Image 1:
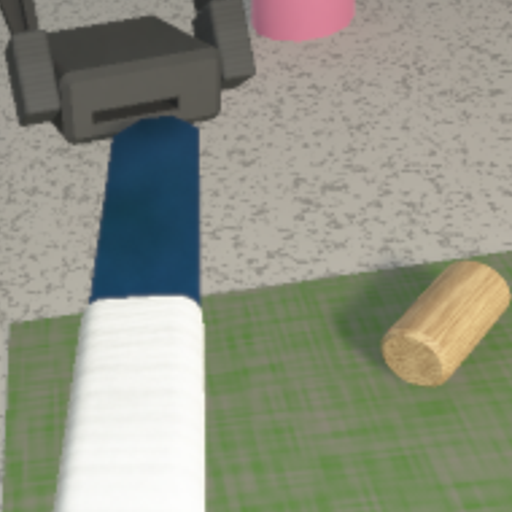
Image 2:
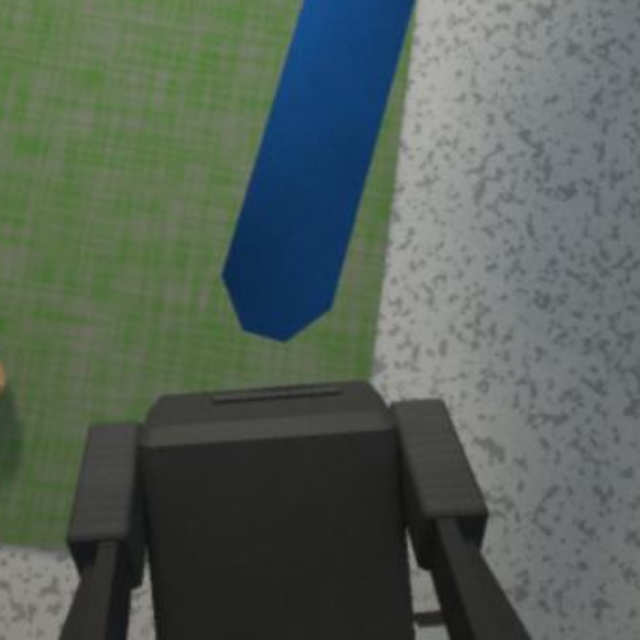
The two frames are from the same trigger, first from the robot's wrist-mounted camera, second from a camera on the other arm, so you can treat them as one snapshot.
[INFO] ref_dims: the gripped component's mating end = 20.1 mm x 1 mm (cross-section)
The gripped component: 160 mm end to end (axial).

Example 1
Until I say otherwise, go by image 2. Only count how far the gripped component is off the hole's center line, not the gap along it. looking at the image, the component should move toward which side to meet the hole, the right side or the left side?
the right side
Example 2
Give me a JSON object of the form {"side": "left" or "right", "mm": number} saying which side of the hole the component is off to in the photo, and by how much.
{"side": "left", "mm": 1}
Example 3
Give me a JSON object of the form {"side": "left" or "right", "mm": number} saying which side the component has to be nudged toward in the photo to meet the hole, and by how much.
{"side": "right", "mm": 1}
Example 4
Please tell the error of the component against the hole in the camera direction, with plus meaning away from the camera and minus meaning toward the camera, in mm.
-1 mm
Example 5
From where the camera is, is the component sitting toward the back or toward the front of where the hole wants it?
front
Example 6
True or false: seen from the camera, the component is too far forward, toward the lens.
True
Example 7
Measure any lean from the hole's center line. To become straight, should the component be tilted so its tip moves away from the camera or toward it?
It should be tilted so its tip moves away from the camera.
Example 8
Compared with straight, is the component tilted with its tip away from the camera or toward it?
It's tilted with its tip toward the camera.
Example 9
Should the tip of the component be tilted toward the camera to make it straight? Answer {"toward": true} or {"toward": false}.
{"toward": false}
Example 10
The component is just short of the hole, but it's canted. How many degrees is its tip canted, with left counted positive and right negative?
+21.4°
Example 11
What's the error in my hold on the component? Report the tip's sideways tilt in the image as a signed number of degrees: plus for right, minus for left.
-21.4°
